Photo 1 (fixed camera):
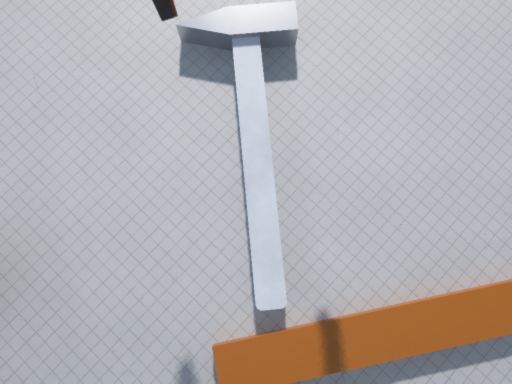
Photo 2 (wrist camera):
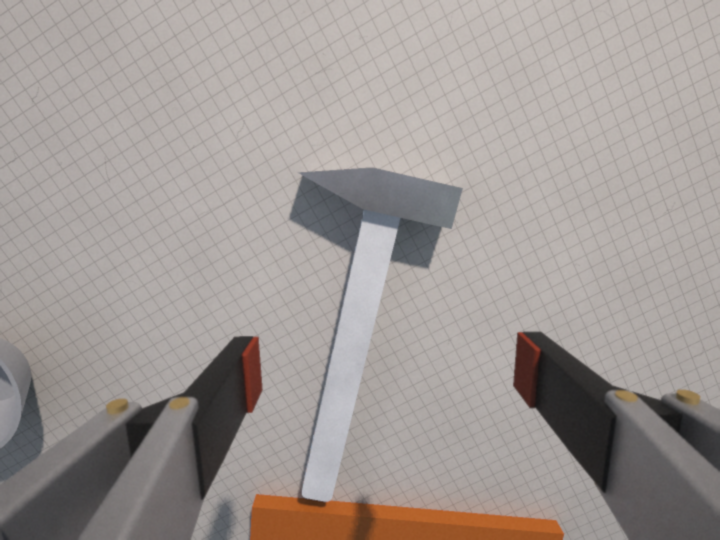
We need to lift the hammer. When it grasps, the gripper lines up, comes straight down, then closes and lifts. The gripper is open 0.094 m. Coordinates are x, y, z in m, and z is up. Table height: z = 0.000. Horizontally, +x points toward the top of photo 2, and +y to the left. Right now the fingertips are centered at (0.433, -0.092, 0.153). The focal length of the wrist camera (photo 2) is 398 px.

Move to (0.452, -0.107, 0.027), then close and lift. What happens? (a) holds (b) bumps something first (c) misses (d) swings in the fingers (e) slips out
c
